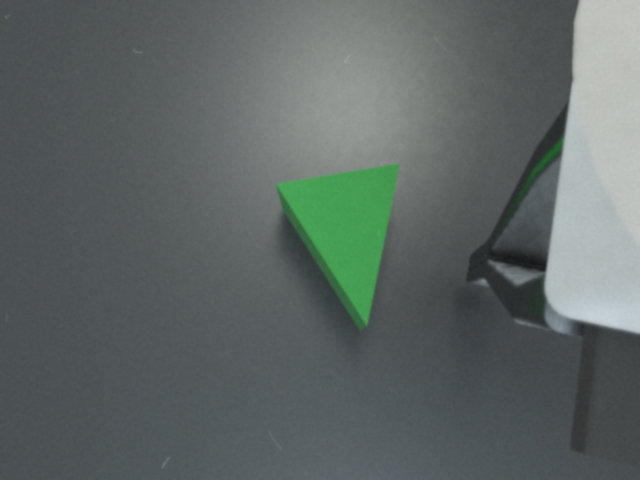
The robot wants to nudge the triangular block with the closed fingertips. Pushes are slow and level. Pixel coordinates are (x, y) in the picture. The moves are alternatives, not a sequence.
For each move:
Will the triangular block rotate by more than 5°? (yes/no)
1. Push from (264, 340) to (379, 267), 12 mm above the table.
yes
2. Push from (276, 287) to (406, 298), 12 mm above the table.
yes
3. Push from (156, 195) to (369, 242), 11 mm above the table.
yes
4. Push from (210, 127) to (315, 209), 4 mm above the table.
yes
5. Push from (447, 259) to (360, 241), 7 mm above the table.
no
